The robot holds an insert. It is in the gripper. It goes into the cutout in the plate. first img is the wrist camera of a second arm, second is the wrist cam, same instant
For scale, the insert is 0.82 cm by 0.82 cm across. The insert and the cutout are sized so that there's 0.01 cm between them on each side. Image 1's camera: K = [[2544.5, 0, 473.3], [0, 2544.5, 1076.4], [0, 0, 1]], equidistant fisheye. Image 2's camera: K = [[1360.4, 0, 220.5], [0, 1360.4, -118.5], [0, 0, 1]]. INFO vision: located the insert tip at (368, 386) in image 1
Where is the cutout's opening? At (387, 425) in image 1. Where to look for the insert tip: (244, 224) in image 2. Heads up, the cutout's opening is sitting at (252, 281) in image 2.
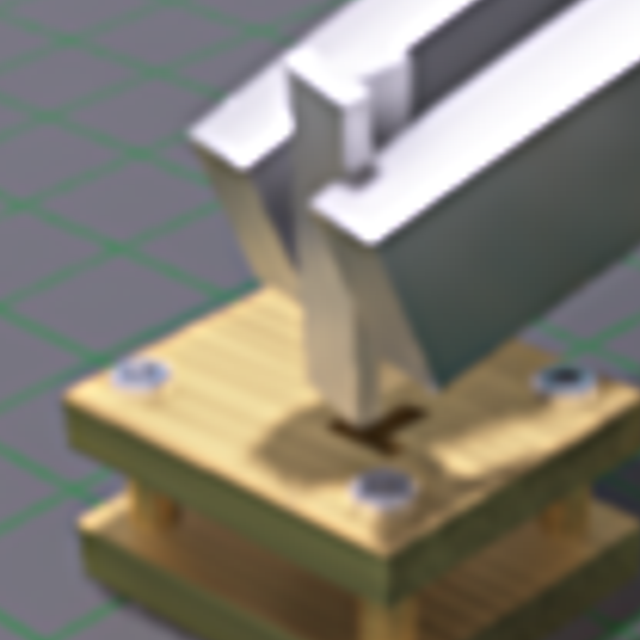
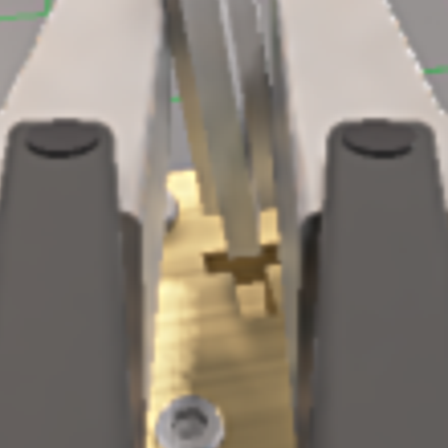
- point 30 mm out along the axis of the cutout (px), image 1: (378, 130)
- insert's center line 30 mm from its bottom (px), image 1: (357, 112)
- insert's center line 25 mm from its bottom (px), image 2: (208, 18)
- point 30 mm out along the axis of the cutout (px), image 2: (256, 58)
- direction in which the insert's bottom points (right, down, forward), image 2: [0.13, 0.85, 0.51]
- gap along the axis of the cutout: 5 mm
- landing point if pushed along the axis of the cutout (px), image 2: (244, 260)
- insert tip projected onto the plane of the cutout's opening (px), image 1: (370, 437)

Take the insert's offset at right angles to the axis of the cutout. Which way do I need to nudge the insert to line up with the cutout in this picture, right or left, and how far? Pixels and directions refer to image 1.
Right, 2 mm

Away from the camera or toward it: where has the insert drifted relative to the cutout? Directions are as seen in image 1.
Toward it

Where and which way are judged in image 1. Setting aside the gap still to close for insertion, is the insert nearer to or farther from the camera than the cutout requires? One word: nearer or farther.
nearer

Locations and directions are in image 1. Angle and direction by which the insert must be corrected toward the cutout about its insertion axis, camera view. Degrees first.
11° counterclockwise

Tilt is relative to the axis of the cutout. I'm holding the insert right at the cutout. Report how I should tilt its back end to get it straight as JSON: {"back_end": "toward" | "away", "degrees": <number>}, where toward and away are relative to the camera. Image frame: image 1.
{"back_end": "away", "degrees": 10}

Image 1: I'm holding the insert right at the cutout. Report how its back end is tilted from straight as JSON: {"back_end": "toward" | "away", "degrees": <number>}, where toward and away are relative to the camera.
{"back_end": "toward", "degrees": 10}
